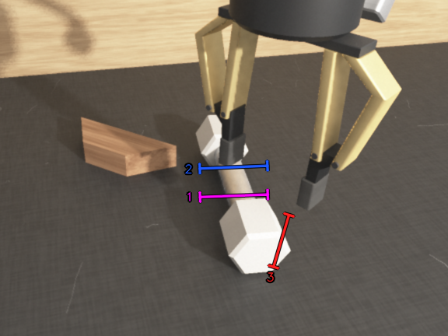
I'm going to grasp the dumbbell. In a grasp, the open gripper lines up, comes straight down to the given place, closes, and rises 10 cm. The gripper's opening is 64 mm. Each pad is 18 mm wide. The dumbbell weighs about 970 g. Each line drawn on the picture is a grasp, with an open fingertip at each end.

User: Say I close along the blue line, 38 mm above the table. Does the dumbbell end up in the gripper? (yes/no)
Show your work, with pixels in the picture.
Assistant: Open fingertips: (199, 168) and (267, 165)
Way in: clear.
Between the pads: nothing. They close 5 mm short of it.
Answer: no
